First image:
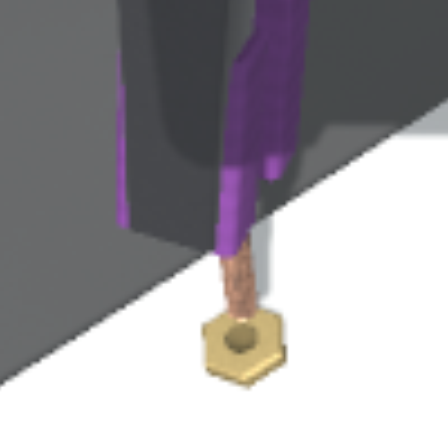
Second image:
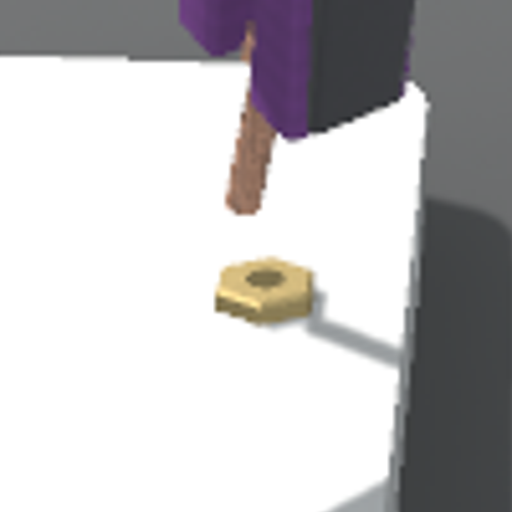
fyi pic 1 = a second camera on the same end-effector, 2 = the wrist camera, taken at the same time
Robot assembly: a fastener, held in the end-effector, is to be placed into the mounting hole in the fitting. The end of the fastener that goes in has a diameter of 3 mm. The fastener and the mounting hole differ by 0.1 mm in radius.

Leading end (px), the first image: (242, 310)
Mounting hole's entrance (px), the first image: (241, 338)
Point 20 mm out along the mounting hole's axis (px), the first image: (196, 225)
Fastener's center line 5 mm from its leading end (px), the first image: (237, 269)
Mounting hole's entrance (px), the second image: (265, 278)
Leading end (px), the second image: (242, 204)
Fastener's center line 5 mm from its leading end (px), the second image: (252, 157)
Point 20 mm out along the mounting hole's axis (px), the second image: (263, 50)
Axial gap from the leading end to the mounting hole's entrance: 7 mm
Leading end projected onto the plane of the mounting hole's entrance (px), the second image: (243, 281)
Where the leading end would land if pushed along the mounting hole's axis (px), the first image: (257, 346)
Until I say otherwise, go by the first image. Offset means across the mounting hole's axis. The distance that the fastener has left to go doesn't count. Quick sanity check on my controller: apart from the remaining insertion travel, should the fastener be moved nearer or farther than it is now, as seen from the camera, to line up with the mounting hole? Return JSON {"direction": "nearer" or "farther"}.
{"direction": "farther"}
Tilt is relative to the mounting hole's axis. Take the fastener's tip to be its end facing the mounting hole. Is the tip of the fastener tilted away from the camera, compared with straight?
No
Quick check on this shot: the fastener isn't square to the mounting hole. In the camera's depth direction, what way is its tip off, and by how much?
Toward the camera, 15°
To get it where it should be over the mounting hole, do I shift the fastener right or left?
left
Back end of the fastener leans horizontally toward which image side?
Right
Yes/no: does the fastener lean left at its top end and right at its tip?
no
